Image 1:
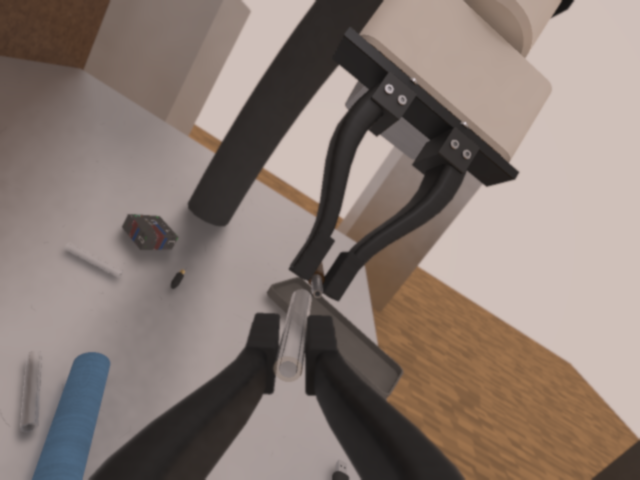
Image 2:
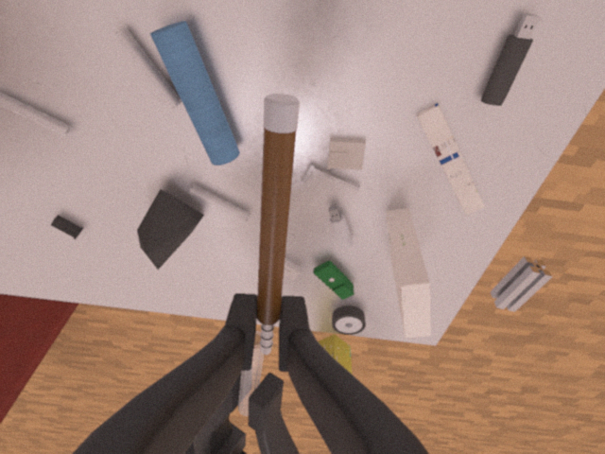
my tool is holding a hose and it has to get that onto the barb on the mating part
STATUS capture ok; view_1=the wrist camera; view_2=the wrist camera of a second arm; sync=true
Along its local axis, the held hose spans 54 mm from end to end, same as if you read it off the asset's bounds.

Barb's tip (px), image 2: [266, 350]
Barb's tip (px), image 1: [317, 293]
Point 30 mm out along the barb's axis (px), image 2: [263, 394]
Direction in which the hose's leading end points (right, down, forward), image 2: [0.15, -0.80, -0.58]
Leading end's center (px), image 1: [301, 298]
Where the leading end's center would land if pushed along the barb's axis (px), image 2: [255, 338]
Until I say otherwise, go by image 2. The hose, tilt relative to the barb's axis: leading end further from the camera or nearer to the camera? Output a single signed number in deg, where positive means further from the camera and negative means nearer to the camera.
-2
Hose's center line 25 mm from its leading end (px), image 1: [296, 324]
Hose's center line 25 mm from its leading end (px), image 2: [251, 373]
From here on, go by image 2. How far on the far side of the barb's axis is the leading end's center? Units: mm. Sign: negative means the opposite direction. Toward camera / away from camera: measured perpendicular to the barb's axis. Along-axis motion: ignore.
5.6
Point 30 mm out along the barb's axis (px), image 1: [320, 325]
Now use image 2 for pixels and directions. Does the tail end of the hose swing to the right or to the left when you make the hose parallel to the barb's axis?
Right
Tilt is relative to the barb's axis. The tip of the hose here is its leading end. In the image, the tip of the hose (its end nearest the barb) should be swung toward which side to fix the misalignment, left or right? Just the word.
left
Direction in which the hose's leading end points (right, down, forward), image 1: [0.03, -0.24, 0.97]
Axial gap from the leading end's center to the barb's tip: 0.4 mm
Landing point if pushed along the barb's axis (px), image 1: [301, 297]
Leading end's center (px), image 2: [255, 339]
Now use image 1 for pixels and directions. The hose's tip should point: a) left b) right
a
